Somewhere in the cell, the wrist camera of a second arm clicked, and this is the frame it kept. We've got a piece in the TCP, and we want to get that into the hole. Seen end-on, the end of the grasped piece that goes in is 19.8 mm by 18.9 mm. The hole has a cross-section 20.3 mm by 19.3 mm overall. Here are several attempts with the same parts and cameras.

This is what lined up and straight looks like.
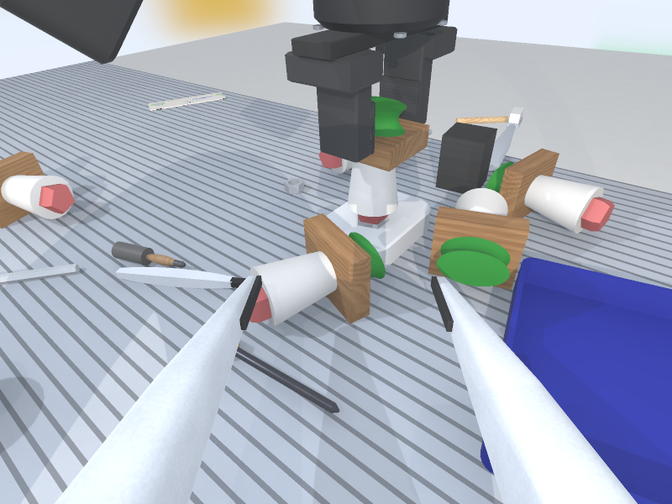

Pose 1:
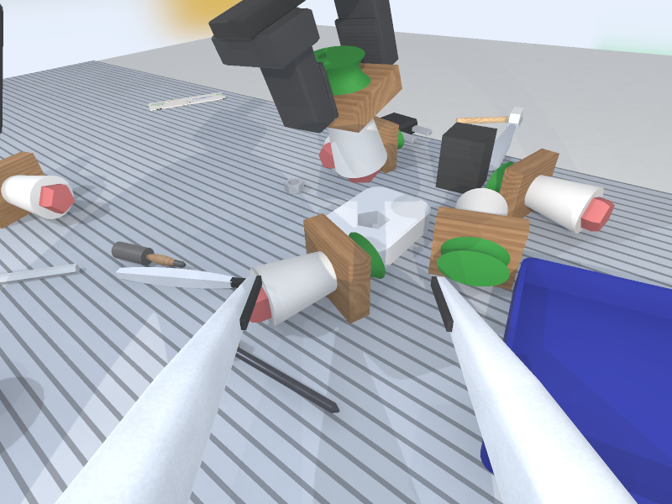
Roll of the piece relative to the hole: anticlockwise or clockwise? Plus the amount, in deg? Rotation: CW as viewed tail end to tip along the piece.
0°
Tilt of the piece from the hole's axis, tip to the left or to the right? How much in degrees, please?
Right, 13°
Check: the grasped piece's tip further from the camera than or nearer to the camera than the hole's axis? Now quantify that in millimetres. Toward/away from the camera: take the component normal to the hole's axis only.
Further, 3.6 mm
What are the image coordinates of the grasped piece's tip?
[364, 174]
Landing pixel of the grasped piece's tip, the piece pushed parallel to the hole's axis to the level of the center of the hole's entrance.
[364, 216]
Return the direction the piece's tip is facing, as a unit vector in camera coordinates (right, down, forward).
[0.27, 0.65, 0.71]

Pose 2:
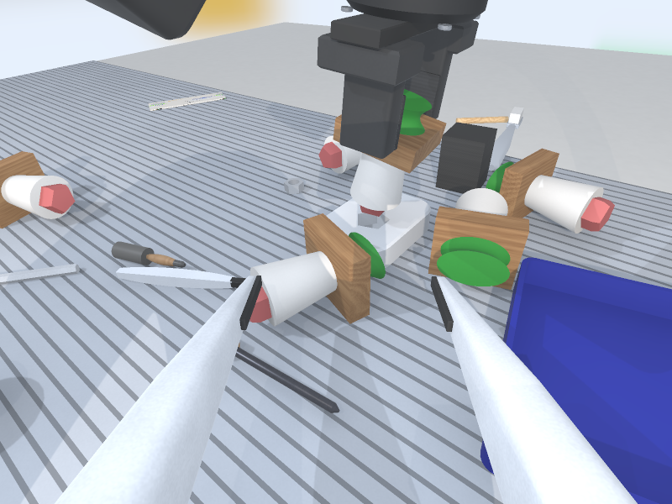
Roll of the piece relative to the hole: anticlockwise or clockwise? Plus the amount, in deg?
Anticlockwise, 6°
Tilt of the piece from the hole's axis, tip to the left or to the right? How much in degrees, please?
Left, 9°
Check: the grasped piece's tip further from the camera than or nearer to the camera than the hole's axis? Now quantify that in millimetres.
Further, 0.1 mm
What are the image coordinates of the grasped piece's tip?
[372, 207]
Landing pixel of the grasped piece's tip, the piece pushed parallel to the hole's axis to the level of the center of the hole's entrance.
[372, 219]
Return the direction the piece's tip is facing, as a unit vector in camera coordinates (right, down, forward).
[-0.11, 0.70, 0.71]

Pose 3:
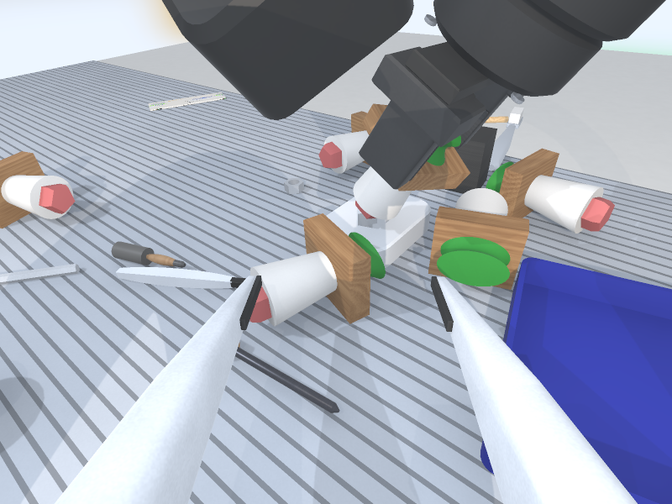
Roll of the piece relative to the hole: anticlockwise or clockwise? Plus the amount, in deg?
Clockwise, 24°
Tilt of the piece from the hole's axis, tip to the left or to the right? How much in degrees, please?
Left, 26°
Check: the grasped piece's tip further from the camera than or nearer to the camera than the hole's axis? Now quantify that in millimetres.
Nearer, 4.6 mm
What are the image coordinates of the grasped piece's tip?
[369, 208]
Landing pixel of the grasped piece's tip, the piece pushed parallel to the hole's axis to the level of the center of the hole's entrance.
[368, 223]
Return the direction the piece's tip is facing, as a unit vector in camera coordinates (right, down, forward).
[-0.40, 0.52, 0.75]

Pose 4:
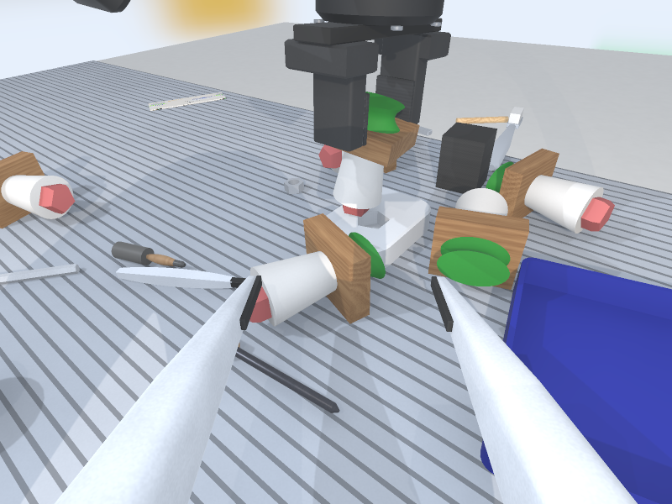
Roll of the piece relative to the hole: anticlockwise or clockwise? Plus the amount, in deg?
Anticlockwise, 8°
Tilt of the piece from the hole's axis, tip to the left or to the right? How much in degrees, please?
Left, 8°
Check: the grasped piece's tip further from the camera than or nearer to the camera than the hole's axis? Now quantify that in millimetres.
Further, 8.7 mm
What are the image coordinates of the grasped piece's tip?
[355, 209]
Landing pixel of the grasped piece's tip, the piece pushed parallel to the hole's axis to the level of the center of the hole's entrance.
[355, 211]
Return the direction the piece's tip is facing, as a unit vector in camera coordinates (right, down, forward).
[-0.11, 0.78, 0.62]

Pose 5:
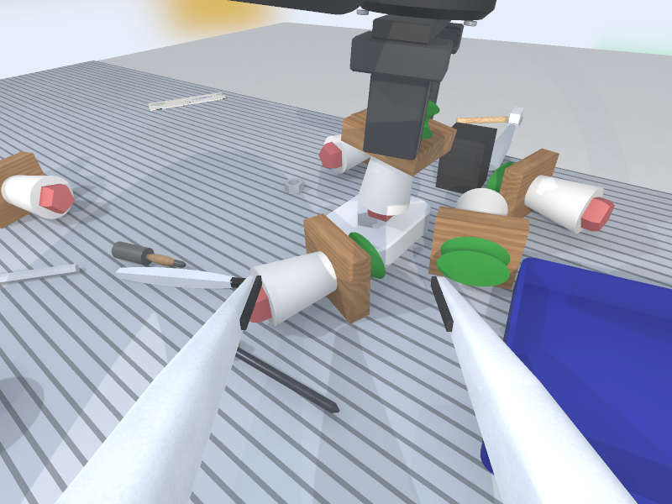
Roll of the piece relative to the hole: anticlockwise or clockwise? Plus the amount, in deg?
Clockwise, 1°
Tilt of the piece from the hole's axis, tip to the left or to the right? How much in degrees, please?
Left, 8°
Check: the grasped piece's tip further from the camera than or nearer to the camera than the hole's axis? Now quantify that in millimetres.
Nearer, 2.9 mm
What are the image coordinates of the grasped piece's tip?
[380, 212]
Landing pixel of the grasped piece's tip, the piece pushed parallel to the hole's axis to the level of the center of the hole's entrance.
[380, 222]
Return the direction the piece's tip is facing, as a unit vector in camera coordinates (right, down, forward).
[-0.10, 0.72, 0.69]

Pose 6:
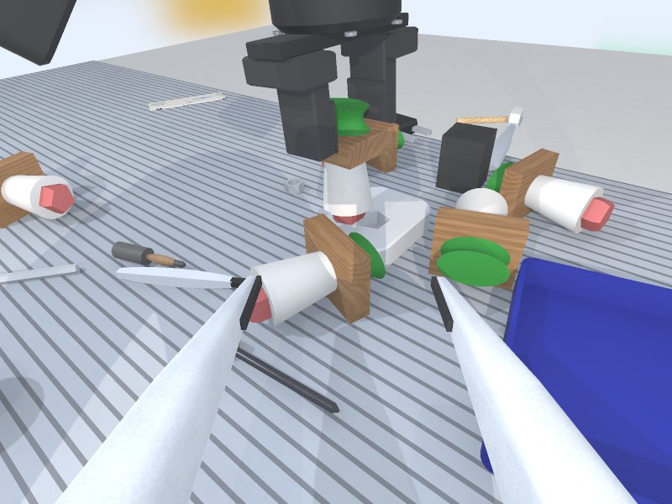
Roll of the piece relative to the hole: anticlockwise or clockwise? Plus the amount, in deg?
Clockwise, 5°
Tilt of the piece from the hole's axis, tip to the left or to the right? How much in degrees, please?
Right, 3°
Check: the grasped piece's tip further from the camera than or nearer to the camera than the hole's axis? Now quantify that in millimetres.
Further, 0.9 mm
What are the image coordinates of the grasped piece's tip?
[348, 217]
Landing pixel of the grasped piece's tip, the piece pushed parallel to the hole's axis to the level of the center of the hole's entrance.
[348, 218]
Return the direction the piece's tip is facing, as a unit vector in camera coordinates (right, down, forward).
[0.08, 0.82, 0.57]

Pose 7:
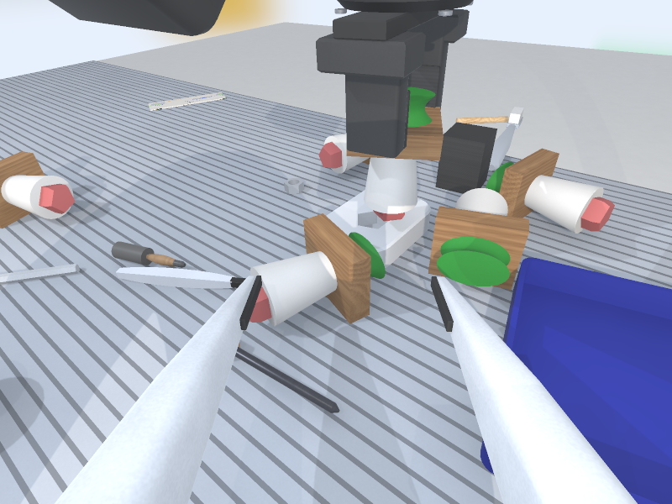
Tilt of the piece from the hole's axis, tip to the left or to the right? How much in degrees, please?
Left, 1°
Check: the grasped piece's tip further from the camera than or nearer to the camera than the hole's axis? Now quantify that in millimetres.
Nearer, 7.2 mm
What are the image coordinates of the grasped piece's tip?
[389, 213]
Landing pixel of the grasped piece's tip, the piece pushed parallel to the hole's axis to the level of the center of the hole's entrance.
[388, 226]
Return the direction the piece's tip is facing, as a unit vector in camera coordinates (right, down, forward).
[0.03, 0.77, 0.64]
